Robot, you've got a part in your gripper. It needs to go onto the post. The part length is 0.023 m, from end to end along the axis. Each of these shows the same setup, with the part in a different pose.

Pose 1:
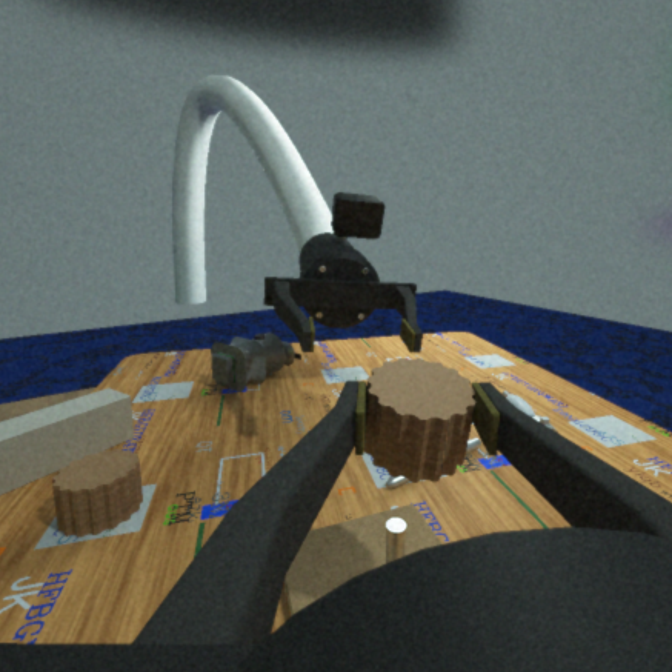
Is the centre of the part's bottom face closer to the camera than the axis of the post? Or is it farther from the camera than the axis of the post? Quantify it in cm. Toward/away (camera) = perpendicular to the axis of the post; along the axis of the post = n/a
0.0 cm
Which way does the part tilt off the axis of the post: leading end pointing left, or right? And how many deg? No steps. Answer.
left, 5°
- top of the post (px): (396, 525)

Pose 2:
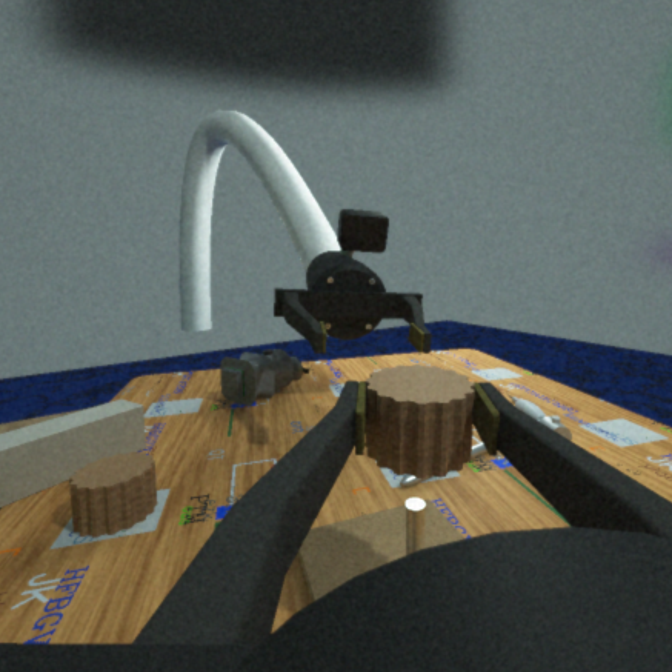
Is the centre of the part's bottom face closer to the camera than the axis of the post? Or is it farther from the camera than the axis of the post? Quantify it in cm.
closer, 0.8 cm
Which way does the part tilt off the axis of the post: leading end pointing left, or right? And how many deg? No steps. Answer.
left, 2°
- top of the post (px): (415, 503)
